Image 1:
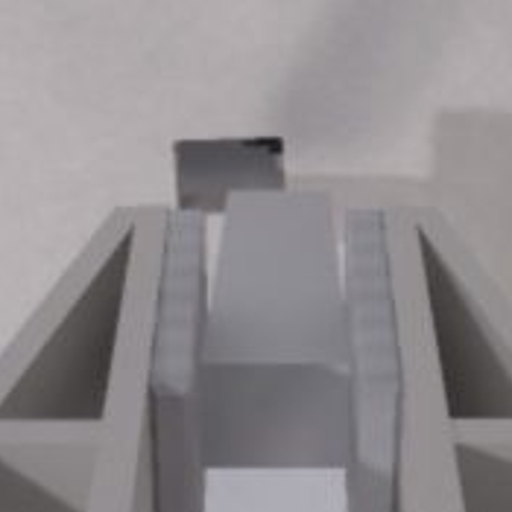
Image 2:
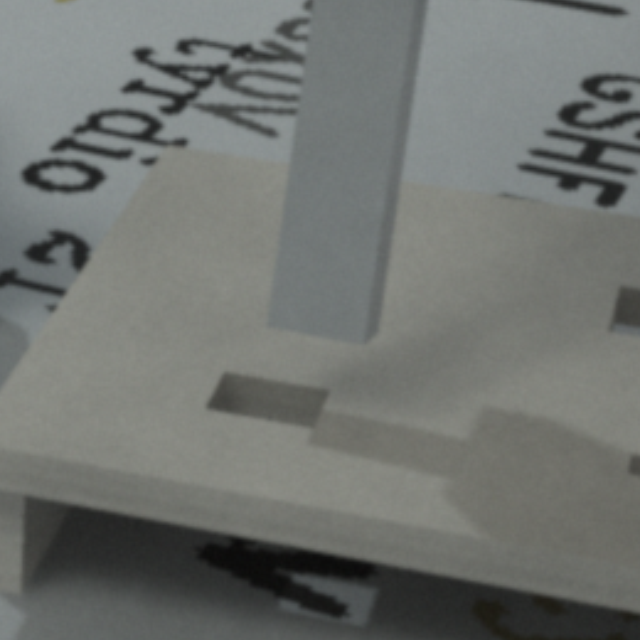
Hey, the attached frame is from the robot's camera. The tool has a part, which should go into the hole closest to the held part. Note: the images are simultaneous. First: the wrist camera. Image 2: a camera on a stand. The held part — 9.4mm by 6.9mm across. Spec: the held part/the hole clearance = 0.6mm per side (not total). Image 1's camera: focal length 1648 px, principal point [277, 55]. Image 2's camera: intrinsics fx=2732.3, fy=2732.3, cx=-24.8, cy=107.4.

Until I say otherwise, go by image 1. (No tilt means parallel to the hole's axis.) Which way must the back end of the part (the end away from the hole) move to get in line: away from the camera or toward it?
Away from the camera
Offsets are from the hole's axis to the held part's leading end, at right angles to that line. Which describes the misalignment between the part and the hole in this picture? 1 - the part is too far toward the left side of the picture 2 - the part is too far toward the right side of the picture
2
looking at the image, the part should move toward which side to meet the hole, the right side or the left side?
the left side
